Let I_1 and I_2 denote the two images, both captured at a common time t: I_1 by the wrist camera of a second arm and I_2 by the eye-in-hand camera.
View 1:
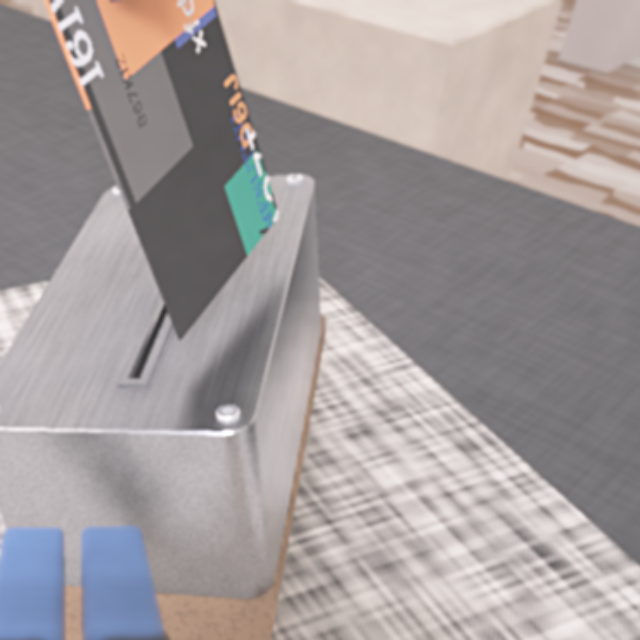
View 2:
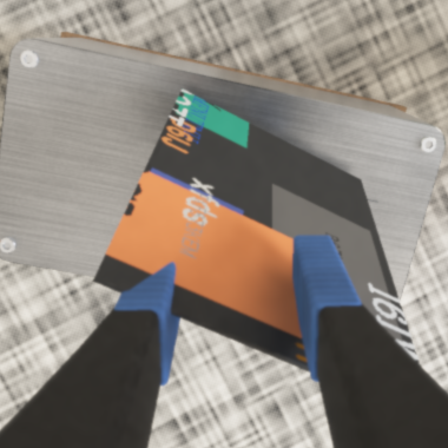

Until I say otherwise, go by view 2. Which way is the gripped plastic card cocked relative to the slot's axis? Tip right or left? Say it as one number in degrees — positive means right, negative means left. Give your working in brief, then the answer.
Tip at [273, 136]
50 mm back along its center line: [274, 229]
If it were straight, that would be at [289, 180]
The difference has a component of 14.3 px left
At about 5.27 px/mm, that's 14.3 / 5.27 = 2.7 mm
Its tail end leans asin(2.7 / 50) = 3° that way, so its tip points right
So: 3
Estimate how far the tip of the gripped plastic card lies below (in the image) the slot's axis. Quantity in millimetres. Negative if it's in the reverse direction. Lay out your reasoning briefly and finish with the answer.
Tip at [273, 136], slot at [274, 193]
Gap along the axis ≈ 6.8 mm
Pushed straight in, it lands at [272, 132]
Its miss has a component of 61.0 px toward the top of the picture
Scale that way ≈ 3.49 px/mm
Offset = 61.0 / 3.49 = 17.5 mm
So: -17.5
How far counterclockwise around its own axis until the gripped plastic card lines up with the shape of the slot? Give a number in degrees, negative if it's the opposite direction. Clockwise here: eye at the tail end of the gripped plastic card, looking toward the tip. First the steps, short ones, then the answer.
Across its tip, its midline runs from [186, 92] to [355, 178]
Matched to the slot, that would run from [178, 116] to [366, 156]
So it's rolled about 16° clockwise
So: 16
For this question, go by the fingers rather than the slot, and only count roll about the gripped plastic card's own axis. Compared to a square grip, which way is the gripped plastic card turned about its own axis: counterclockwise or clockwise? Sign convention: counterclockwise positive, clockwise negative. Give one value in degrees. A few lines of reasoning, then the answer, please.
Across its tip, its midline runs from [186, 92] to [355, 178]
Square in the fingers, that would run from [177, 135] to [370, 138]
So it's rolled about 27° clockwise
So: -27
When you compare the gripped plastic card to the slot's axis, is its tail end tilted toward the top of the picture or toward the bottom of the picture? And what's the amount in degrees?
down, 11°
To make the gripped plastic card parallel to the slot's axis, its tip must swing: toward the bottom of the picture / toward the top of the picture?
down
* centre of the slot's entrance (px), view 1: [162, 311]
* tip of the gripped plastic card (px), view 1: [232, 274]
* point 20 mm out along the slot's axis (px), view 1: [149, 234]
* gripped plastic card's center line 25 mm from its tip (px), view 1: [198, 174]
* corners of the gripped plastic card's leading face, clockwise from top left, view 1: [274, 219], [277, 219], [184, 336], [181, 336]
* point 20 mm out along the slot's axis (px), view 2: [279, 213]
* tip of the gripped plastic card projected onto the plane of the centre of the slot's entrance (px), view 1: [235, 299]
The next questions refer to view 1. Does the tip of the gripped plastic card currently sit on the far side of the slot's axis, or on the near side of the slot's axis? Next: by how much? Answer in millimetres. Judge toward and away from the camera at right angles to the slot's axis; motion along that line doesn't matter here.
near side, 0.2 mm
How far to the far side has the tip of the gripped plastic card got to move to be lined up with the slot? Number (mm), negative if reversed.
0.2
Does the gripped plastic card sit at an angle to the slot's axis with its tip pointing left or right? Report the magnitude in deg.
right, 11°
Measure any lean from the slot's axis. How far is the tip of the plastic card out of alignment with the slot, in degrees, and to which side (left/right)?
11 degrees, right
